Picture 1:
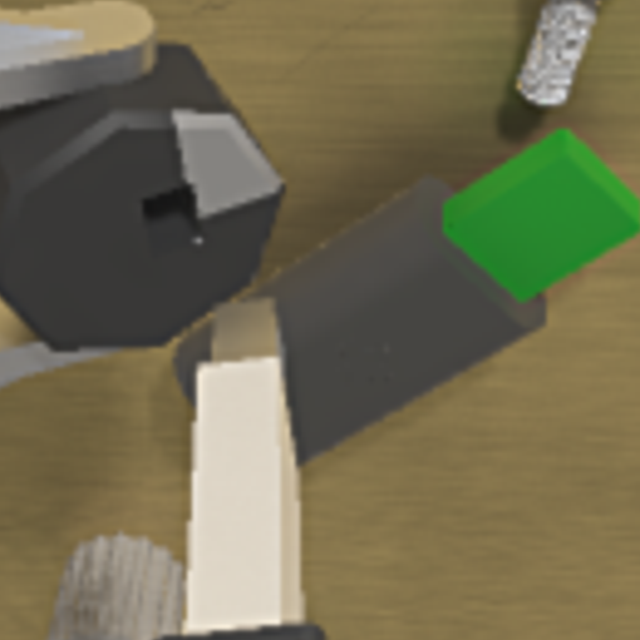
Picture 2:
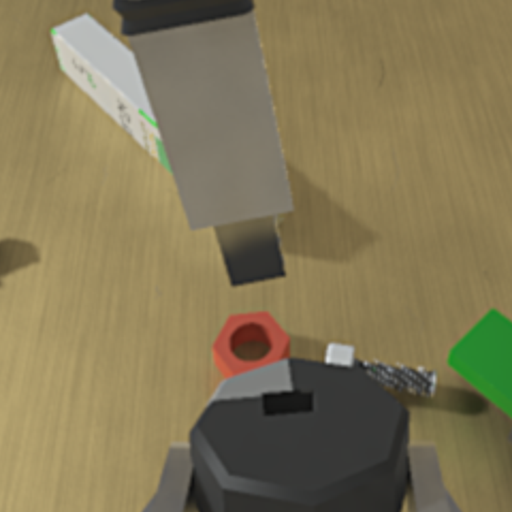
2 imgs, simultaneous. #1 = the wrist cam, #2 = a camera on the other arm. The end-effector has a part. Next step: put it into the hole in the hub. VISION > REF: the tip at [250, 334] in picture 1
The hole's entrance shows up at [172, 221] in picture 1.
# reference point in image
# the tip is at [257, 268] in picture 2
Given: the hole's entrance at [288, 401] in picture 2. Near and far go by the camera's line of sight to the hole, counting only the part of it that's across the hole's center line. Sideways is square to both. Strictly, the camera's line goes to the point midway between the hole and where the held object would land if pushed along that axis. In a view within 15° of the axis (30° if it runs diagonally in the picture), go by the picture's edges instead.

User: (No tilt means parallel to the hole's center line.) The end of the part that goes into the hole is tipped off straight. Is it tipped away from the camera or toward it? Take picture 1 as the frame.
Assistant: away
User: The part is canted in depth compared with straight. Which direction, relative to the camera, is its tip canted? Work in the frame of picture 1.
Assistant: Away from the camera
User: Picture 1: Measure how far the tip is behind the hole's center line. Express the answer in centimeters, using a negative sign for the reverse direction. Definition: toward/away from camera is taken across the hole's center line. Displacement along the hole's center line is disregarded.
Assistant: -0.38
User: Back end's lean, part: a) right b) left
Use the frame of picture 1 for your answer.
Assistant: b
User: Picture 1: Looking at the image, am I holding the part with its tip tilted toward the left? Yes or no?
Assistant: No
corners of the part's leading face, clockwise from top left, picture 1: [216, 304], [273, 297], [283, 363], [228, 369]
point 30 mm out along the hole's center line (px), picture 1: [267, 401]
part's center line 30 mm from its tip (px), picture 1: [248, 544]
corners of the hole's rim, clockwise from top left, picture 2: [261, 392], [313, 387], [317, 411], [263, 416]
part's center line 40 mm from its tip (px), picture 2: [200, 48]
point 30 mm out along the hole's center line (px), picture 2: [283, 235]
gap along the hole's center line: 2.45 cm
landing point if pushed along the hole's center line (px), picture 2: [263, 401]
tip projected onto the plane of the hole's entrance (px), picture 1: [173, 191]
